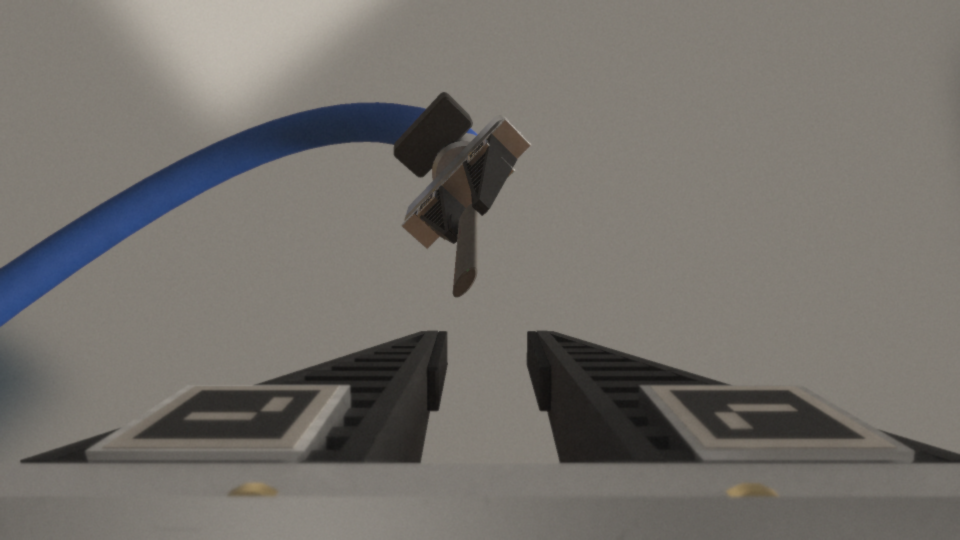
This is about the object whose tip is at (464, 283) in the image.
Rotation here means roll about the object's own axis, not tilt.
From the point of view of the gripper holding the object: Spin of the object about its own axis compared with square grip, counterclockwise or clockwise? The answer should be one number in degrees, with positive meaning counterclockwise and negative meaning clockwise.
-11
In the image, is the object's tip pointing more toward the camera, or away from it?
toward
